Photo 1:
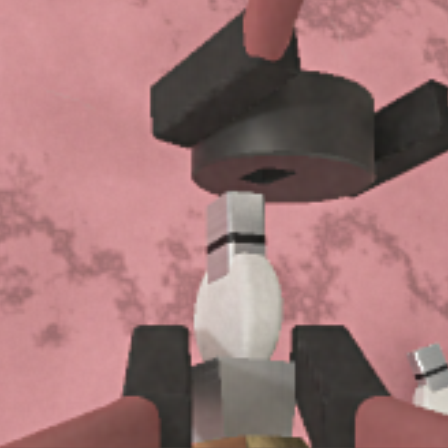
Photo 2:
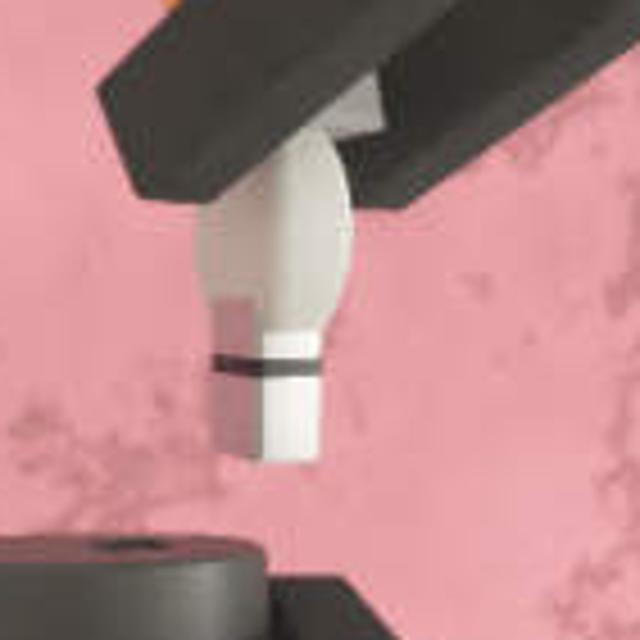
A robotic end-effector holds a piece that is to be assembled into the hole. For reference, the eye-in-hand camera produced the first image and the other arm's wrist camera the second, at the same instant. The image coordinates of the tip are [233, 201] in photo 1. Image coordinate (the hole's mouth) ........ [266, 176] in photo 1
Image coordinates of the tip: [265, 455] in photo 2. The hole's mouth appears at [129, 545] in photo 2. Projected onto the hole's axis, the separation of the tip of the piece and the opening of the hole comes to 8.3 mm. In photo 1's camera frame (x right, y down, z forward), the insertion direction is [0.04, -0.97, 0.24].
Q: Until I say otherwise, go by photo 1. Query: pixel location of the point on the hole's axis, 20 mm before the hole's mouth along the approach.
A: [264, 279]

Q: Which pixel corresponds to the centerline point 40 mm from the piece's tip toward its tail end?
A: [240, 435]

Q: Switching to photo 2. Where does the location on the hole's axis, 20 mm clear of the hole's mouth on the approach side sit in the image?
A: [122, 335]

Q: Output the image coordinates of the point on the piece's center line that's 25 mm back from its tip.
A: [267, 180]

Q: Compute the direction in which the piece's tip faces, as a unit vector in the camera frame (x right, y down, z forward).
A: [0.01, 1.00, 0.07]

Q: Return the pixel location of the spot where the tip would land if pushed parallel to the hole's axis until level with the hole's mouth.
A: [268, 545]

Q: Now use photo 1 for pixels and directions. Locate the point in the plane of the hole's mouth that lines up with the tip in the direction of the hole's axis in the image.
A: [234, 157]

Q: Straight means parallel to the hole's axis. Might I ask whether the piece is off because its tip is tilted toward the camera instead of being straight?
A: No

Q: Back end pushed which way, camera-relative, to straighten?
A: Away from the camera.

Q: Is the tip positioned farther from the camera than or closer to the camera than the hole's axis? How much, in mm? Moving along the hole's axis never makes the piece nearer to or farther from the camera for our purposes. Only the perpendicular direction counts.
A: Closer, 11.8 mm

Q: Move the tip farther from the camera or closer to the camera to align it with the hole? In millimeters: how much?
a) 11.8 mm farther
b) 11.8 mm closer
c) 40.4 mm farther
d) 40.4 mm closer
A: a

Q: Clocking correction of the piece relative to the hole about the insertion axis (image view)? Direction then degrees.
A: CW 5 deg

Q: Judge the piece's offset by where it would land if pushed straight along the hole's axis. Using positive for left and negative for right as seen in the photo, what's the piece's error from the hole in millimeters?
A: +6.0 mm

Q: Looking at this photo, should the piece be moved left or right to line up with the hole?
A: It should be moved right.
